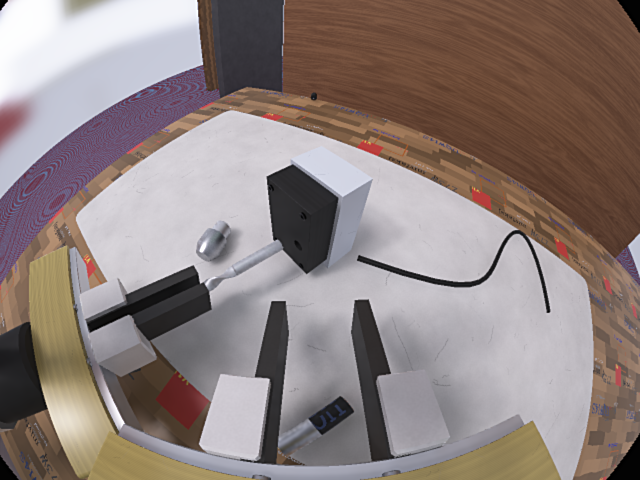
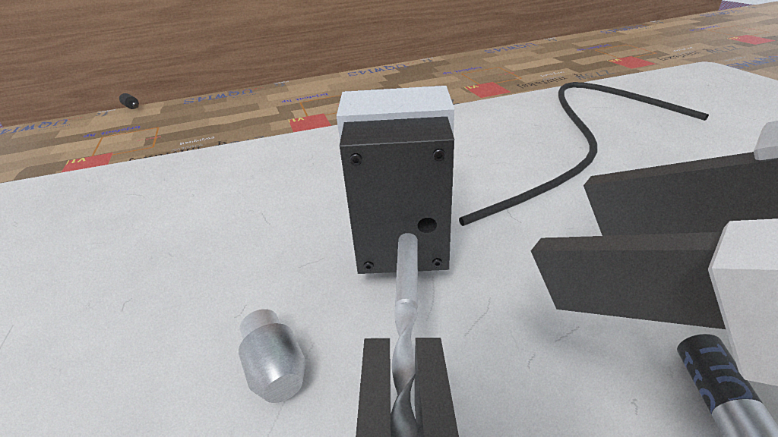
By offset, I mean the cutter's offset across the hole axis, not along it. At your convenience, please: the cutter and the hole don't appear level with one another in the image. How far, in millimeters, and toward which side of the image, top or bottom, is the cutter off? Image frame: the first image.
Toward the top, 7.0 mm

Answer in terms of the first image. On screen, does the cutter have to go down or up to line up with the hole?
Down

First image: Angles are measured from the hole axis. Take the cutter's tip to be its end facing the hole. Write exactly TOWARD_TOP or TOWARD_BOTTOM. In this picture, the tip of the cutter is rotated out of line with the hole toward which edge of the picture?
TOWARD_BOTTOM

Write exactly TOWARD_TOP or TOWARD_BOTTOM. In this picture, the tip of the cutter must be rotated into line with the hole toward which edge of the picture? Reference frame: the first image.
TOWARD_TOP

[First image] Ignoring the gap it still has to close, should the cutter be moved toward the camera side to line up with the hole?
Yes

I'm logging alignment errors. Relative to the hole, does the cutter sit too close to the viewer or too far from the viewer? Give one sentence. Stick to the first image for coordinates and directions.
It sits too far from the viewer.
